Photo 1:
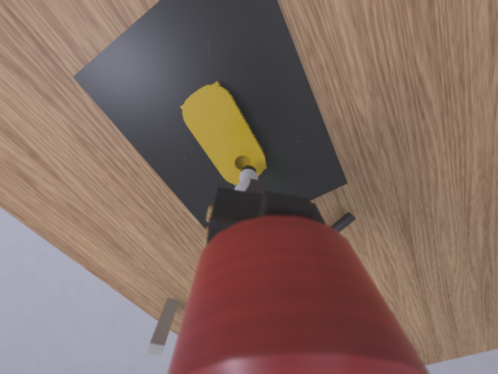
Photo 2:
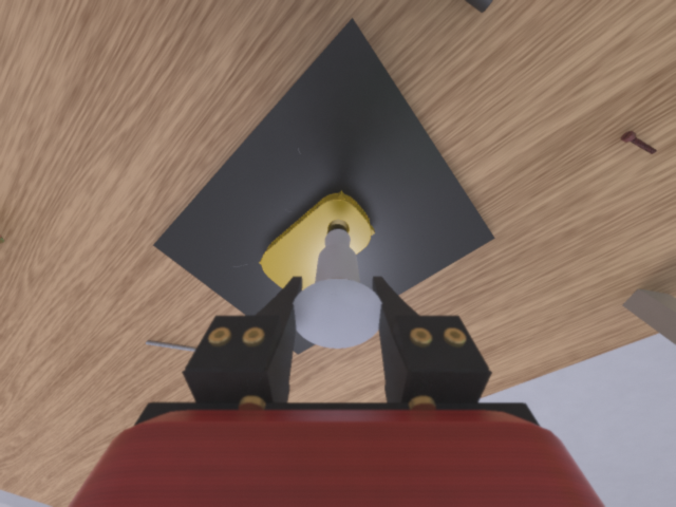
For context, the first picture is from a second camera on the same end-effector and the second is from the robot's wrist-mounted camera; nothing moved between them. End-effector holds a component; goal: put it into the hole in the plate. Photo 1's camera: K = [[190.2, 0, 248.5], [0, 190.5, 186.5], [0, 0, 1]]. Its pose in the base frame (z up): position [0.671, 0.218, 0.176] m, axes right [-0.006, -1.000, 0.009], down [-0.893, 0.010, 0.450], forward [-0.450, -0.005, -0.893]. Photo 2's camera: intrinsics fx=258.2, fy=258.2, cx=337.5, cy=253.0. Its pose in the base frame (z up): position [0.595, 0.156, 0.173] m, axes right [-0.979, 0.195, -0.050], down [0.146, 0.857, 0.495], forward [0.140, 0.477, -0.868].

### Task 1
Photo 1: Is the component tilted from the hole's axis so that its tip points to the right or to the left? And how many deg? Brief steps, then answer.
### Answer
Tip at [248, 171]
20 mm back along its center line: [248, 184]
If it were straight, that would be at [248, 182]
The difference has a component of 0.2 px to the left
At about 1.43 px/mm, that's 0.2 / 1.43 = 0.1 mm
Its back end leans asin(0.1 / 20) = 0° that way
So: 0°
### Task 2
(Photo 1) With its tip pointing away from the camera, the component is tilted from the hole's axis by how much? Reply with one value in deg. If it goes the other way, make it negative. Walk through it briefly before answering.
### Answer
If it were straight, the component would be seen about 22° from end-on
It's seen about 25° from end-on
Its back end leans 25 - 22 = 3° further from the camera, so its tip points nearer to the camera
So: -3
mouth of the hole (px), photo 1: [242, 163]
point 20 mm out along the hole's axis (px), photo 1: [242, 172]
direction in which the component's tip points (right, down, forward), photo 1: [0.00, -0.49, 0.87]
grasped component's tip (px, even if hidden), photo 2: [337, 233]
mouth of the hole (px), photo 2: [338, 229]
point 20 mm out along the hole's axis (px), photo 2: [336, 243]
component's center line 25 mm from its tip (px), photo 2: [337, 254]
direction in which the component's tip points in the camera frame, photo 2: [0.00, -0.49, 0.87]
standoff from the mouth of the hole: 16.7 mm
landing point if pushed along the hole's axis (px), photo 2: [338, 221]
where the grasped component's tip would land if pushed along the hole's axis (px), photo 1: [248, 164]
